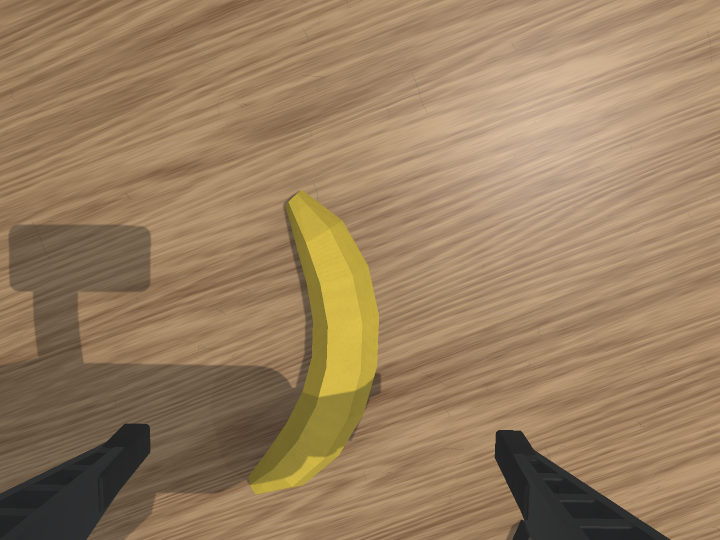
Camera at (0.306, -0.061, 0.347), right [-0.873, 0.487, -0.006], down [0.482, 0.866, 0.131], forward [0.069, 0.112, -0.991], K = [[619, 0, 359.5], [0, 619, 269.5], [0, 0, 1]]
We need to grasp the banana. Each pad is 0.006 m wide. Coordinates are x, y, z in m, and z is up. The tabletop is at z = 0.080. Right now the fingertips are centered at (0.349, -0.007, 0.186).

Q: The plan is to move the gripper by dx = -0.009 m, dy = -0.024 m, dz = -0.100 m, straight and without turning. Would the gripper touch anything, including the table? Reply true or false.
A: false

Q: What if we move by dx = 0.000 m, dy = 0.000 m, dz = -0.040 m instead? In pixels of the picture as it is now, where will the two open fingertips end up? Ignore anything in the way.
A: (191, 391) and (469, 395)

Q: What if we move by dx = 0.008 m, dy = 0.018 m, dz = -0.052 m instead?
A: (208, 432) and (468, 436)
